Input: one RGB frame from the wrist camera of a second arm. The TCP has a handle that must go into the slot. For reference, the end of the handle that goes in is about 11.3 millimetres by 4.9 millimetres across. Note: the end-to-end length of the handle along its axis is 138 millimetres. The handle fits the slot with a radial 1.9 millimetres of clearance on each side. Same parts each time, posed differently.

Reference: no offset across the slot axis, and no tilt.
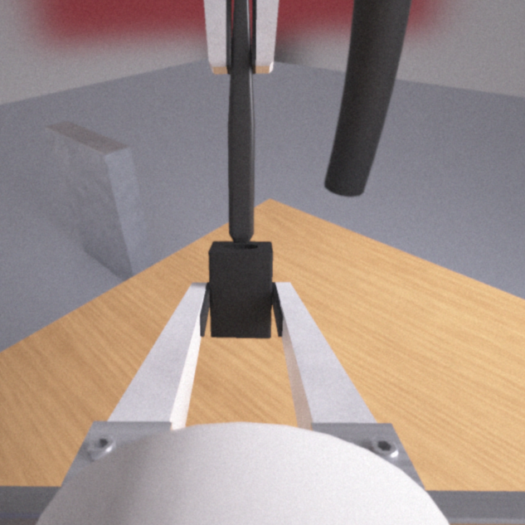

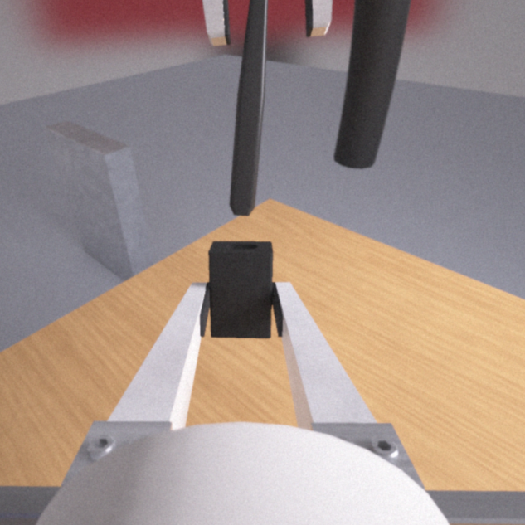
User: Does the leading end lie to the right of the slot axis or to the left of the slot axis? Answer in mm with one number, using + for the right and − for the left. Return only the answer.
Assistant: 0
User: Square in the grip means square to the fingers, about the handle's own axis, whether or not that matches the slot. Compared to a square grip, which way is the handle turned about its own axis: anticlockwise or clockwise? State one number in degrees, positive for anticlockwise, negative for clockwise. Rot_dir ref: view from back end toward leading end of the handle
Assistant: 0
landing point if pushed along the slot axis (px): (241, 246)
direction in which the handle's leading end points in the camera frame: [-0.08, 0.96, 0.25]
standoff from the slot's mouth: 14 mm

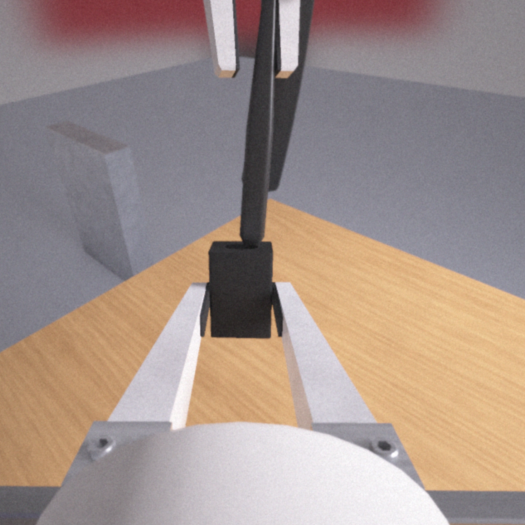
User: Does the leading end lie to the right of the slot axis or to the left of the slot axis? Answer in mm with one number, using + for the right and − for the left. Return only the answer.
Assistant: 4
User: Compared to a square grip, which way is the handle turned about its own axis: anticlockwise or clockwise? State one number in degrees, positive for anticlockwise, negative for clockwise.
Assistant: -23
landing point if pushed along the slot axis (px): (251, 246)
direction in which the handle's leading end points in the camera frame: [-0.06, 0.96, 0.27]
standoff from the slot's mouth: 1 mm

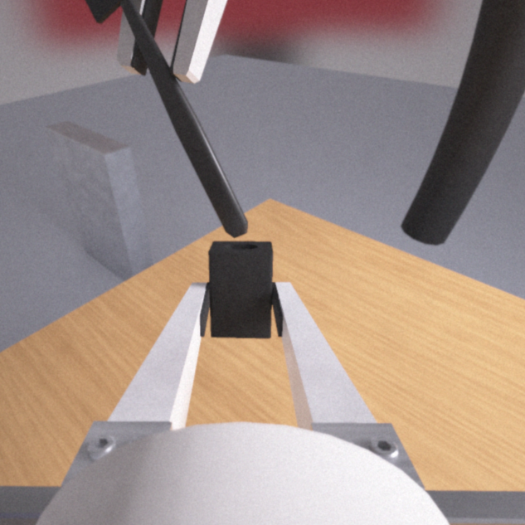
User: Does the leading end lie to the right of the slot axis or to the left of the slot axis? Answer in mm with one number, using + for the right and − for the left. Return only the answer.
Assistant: 0
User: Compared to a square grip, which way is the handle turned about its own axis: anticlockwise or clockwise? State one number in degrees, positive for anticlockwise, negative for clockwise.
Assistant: 2
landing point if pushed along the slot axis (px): (240, 250)
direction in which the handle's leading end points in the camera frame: [0.44, 0.87, 0.23]
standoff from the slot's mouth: 7 mm

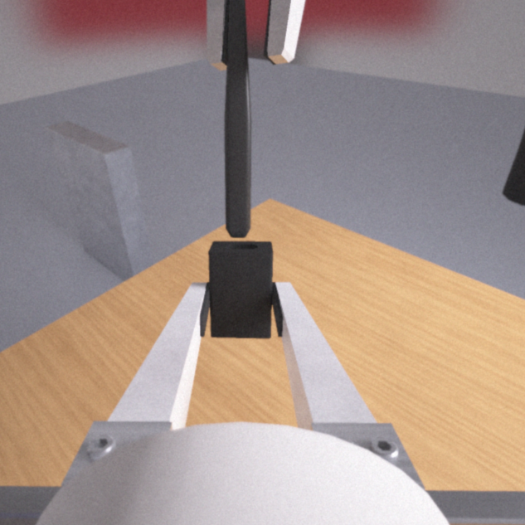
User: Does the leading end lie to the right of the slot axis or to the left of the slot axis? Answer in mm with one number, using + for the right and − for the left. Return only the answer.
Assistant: -1
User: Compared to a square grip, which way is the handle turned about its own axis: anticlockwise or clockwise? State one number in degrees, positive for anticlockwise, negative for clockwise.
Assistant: 27
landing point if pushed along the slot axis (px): (238, 246)
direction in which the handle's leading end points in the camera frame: [0.01, 0.95, 0.30]
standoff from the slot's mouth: 4 mm

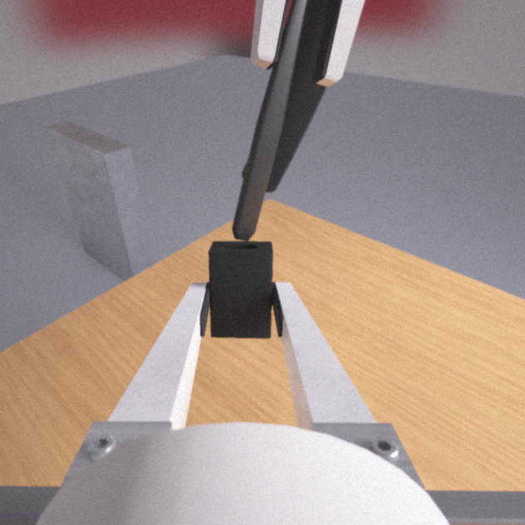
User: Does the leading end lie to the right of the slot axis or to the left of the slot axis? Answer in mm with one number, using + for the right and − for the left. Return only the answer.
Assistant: 0
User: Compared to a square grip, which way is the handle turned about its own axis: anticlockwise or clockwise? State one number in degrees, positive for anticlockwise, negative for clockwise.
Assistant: 11
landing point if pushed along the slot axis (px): (241, 246)
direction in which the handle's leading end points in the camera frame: [-0.22, 0.92, 0.32]
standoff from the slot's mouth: 3 mm

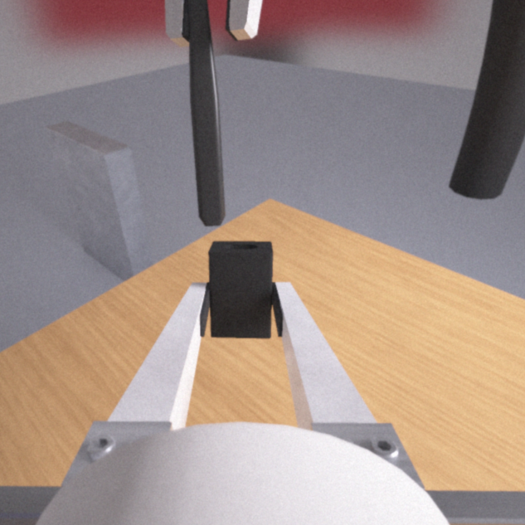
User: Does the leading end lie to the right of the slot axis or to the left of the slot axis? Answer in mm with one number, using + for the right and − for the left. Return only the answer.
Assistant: -12
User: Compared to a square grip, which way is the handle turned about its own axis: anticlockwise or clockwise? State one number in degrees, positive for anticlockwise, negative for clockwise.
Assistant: 22
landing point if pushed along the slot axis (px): (213, 251)
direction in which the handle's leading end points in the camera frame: [0.05, 0.96, 0.27]
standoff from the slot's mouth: 11 mm

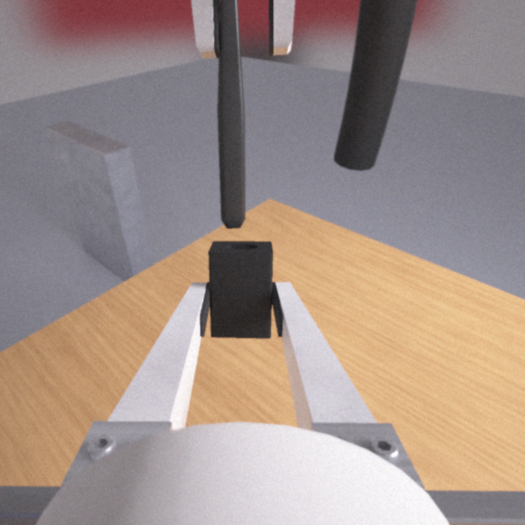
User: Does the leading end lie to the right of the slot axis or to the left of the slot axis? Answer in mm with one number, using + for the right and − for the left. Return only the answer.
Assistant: -4
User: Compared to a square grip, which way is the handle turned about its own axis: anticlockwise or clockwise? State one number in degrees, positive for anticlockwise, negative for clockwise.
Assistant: 11
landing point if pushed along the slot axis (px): (233, 243)
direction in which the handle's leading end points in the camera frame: [0.02, 0.92, 0.40]
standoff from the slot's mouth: 8 mm
